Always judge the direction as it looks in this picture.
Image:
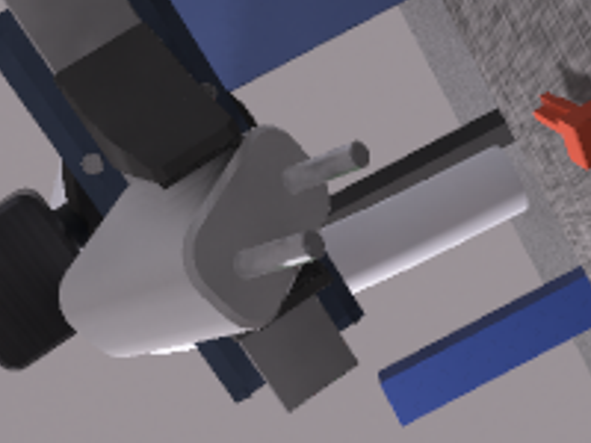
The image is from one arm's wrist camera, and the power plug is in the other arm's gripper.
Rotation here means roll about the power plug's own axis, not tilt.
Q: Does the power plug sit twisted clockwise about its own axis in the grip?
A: no
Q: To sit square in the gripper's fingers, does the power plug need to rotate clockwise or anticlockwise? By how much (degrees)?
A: clockwise, 15°
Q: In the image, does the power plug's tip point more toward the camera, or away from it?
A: toward
